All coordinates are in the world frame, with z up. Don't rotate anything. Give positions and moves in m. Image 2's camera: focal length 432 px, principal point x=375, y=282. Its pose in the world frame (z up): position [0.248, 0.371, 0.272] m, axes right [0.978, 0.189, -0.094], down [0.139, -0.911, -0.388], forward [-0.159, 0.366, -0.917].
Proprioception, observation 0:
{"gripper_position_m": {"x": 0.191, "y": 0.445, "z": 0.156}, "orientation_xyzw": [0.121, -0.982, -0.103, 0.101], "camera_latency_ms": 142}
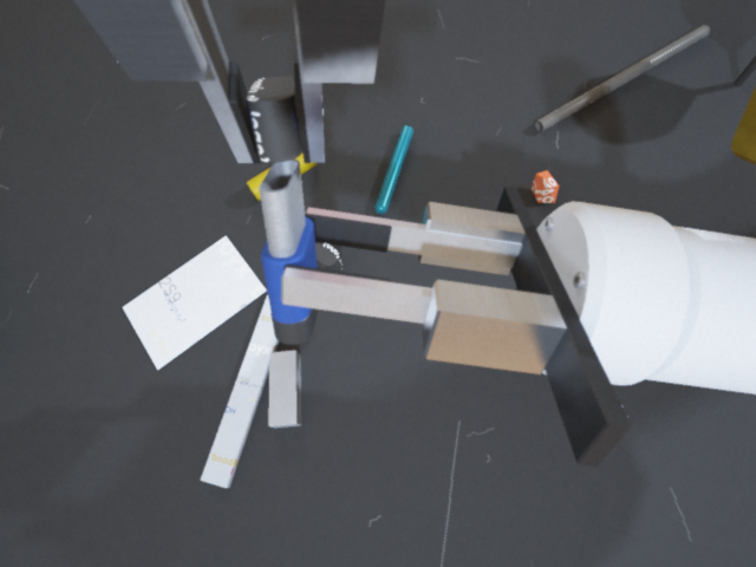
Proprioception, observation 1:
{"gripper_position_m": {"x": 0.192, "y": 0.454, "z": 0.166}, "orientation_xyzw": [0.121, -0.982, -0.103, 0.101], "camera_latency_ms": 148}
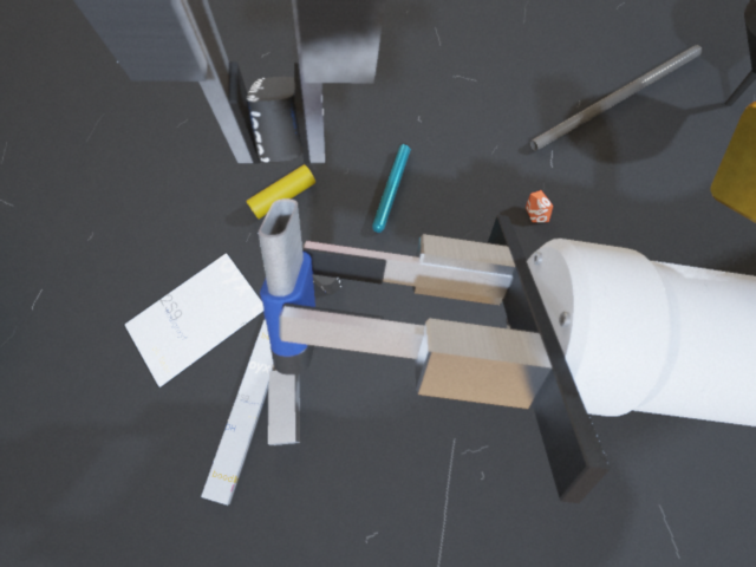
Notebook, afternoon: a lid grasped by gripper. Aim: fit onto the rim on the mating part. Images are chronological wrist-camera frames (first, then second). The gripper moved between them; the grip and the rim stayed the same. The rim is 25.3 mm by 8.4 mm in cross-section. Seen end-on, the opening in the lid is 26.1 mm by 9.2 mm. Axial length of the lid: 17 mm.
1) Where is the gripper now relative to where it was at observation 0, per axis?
{"x": 0.001, "y": 0.009, "z": 0.010}
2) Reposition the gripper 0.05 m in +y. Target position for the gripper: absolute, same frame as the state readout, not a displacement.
{"x": 0.192, "y": 0.504, "z": 0.166}
